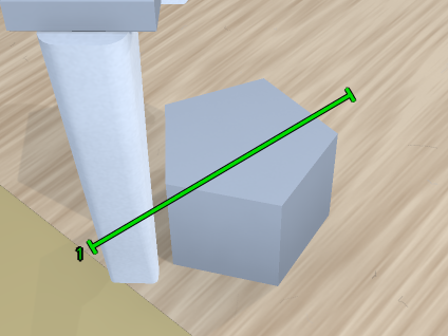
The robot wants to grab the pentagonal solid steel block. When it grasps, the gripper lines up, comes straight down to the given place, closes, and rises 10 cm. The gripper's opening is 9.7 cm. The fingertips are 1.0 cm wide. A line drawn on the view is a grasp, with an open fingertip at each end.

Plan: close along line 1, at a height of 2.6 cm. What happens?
It's held firmly, and lifts cleanly.
